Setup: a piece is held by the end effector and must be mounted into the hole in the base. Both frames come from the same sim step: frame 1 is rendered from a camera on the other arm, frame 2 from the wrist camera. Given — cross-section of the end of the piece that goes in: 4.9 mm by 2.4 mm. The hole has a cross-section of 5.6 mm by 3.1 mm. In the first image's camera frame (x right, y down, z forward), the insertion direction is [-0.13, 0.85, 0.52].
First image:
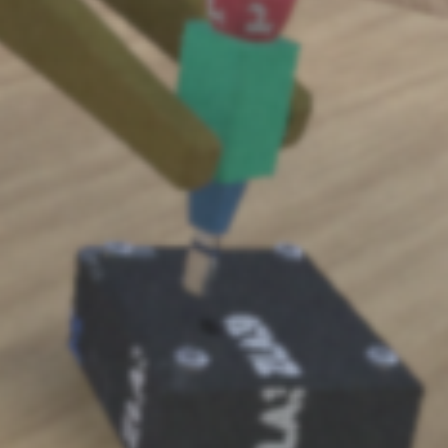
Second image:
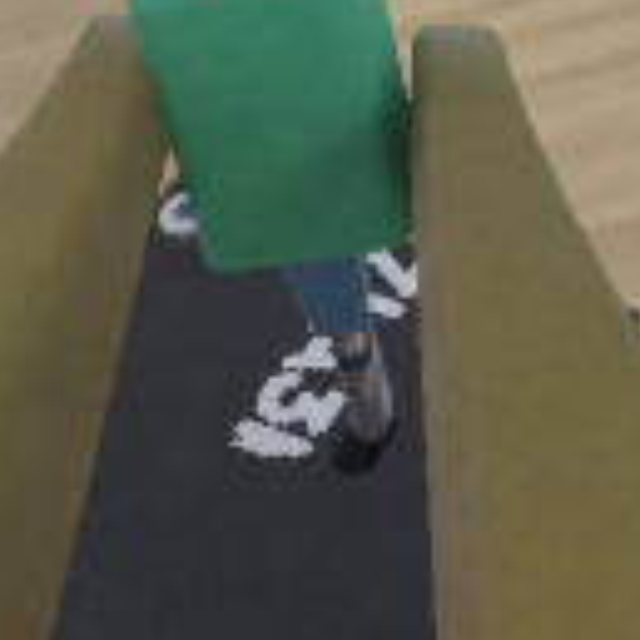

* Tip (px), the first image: [196, 290]
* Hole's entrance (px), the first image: [208, 326]
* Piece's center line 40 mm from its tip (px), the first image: [246, 19]
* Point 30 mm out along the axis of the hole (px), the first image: [235, 131]
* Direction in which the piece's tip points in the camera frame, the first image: [-0.18, 0.85, 0.50]
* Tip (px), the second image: [372, 412]
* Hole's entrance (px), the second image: [364, 441]
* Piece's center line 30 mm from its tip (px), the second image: [275, 48]
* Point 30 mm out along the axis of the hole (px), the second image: [290, 101]
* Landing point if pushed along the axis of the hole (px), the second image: [384, 467]
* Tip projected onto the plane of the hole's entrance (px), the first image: [192, 322]
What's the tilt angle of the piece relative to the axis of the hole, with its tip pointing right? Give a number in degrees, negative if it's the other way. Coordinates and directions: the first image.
-3
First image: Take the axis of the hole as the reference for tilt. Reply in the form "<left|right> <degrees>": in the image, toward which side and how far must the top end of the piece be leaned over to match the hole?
left 3
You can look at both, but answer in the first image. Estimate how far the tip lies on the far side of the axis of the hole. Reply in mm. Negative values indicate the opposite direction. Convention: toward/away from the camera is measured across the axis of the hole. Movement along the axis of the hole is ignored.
+1
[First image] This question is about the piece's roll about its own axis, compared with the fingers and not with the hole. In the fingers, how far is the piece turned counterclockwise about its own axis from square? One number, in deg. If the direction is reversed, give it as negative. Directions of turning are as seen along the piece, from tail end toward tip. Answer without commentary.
-1
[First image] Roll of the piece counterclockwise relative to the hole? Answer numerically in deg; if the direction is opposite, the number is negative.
+28
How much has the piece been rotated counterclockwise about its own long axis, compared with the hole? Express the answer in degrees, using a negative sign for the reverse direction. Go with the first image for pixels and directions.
+28
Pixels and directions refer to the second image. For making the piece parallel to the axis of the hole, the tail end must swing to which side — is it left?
No
